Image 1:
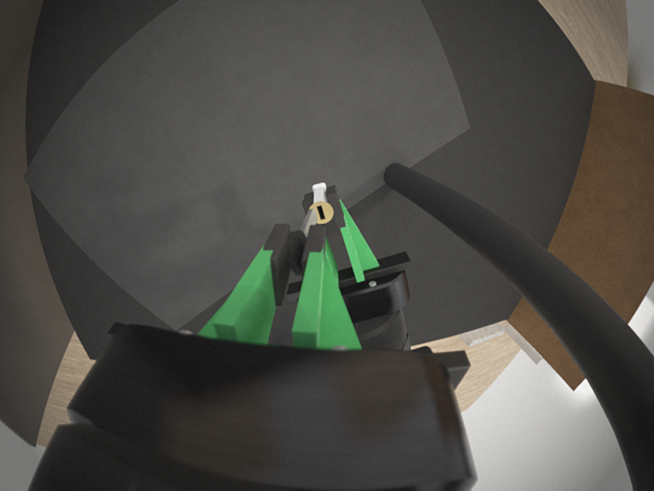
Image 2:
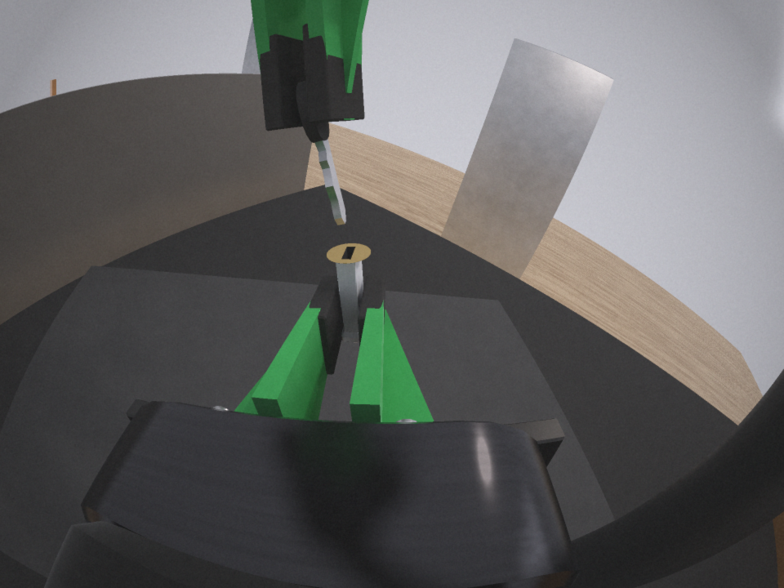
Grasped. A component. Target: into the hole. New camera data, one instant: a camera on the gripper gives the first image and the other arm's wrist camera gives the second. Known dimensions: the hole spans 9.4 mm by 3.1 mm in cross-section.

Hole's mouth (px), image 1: [321, 212]
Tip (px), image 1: [314, 213]
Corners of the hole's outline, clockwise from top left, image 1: [316, 206], [321, 205], [325, 218], [320, 220]
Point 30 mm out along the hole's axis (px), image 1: [321, 237]
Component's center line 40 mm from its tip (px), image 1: [298, 256]
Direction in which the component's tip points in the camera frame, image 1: [0.13, -0.56, 0.82]
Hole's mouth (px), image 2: [348, 252]
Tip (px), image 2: [341, 223]
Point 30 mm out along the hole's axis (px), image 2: [342, 162]
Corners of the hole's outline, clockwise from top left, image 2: [346, 246], [355, 246], [350, 259], [341, 259]
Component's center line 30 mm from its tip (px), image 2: [319, 134]
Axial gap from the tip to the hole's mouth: 8.8 mm
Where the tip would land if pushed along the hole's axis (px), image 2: [344, 247]
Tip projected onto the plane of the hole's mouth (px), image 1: [315, 207]
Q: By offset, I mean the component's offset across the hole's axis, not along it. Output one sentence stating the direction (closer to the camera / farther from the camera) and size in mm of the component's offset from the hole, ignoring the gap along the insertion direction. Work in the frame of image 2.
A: The component is 4.9 mm farther from the camera.
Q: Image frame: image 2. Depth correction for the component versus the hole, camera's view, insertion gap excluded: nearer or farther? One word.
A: nearer
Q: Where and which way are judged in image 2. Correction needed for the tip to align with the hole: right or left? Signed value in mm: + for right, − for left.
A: +1.4
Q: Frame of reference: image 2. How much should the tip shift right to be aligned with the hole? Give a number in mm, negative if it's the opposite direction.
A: +1.4
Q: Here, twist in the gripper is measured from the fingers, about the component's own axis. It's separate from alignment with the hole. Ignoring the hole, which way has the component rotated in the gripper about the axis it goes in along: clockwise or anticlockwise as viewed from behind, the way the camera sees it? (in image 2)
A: anticlockwise
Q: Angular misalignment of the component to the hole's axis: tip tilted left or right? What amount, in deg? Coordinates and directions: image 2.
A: Right, 9.4 degrees
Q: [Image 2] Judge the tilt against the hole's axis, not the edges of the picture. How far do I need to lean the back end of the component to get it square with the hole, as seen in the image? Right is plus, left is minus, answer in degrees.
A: 9.4°
